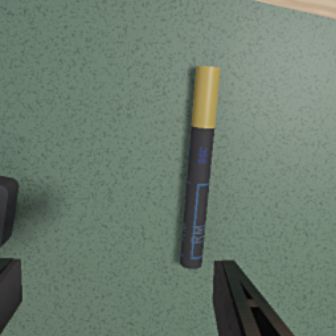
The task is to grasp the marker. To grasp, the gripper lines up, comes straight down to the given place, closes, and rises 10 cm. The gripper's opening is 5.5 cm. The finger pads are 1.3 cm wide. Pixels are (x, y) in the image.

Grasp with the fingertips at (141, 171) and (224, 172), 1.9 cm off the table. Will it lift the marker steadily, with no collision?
No.
